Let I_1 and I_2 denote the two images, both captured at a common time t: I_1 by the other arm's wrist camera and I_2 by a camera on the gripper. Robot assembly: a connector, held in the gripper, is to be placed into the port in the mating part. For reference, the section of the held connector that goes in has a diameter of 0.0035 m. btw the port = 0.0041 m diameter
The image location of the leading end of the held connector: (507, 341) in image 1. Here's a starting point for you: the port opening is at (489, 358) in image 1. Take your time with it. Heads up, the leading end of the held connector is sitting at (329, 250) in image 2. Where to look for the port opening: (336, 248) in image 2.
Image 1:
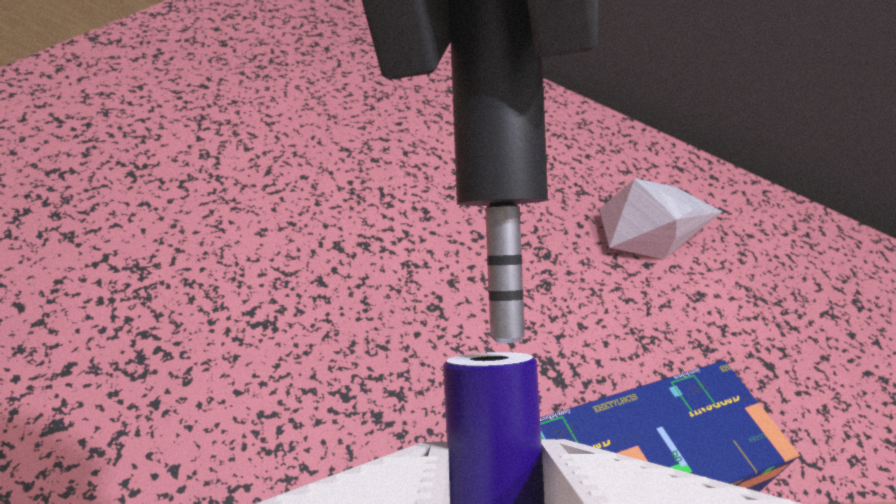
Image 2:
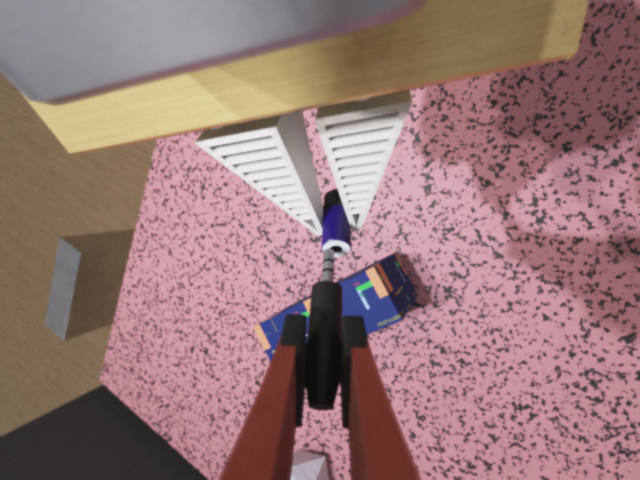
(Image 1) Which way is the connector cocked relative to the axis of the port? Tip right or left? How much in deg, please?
1° left

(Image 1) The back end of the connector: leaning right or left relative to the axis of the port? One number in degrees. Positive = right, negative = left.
1

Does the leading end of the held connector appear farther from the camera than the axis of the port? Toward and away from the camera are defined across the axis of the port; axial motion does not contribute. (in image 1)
No

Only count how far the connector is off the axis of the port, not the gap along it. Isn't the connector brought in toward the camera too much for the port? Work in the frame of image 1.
Yes
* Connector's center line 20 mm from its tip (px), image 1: (499, 142)
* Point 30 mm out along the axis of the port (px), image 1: (474, 71)
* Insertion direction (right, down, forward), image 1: [0.05, 1.00, -0.02]
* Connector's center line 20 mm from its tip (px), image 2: (326, 307)
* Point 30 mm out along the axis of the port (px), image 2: (334, 337)
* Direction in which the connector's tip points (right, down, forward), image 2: [0.06, -0.78, 0.62]
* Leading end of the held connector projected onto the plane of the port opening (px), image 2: (329, 246)
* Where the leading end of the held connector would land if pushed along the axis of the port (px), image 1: (508, 360)

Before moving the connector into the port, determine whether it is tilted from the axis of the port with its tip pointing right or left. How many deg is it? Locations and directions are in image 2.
1° right

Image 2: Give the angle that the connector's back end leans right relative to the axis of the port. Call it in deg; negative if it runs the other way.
-1
